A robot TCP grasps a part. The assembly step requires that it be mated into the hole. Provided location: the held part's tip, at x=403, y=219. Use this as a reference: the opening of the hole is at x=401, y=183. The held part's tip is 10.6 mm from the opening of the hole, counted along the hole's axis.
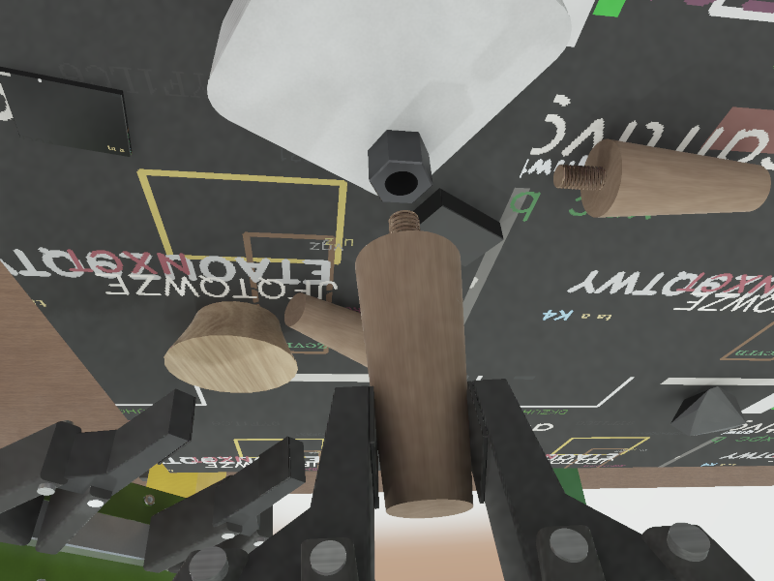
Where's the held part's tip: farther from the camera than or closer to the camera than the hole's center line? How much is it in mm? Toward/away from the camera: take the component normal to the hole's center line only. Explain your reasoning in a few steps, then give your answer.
Tip at x=403, y=219, hole at x=401, y=183
Gap along the axis ≈ 10.6 mm
Pushed straight in, it lands at x=401, y=190
Its miss has a component of 6.5 px farther from the camera
Scale that way ≈ 2.73 px/mm
Offset = 6.5 / 2.73 = 2.4 mm
=> 2.4 mm farther

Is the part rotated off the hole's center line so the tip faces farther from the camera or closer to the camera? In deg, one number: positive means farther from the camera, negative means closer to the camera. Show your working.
If it were straight, the part would be seen about 48° from end-on
It's seen about 48° from end-on
Its rear end leans 48 - 48 = 0°
=> 0

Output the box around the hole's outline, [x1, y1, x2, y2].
[384, 171, 417, 195]

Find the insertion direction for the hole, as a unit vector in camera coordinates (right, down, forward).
[-0.04, -0.83, 0.55]

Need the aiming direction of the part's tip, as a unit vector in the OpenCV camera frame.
[-0.04, -0.83, 0.55]

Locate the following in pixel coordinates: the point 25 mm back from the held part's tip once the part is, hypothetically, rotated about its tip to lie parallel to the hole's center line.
x=411, y=301

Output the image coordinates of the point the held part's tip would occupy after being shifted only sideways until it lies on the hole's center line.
x=404, y=213
